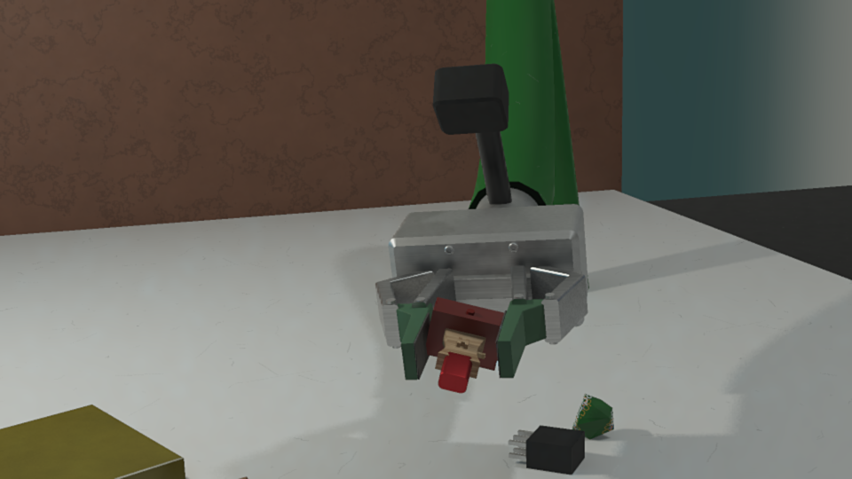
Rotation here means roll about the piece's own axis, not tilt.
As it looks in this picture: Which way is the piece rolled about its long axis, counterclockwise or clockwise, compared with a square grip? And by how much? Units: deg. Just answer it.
Clockwise, 17°
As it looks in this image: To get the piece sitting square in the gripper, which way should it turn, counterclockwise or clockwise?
Counterclockwise
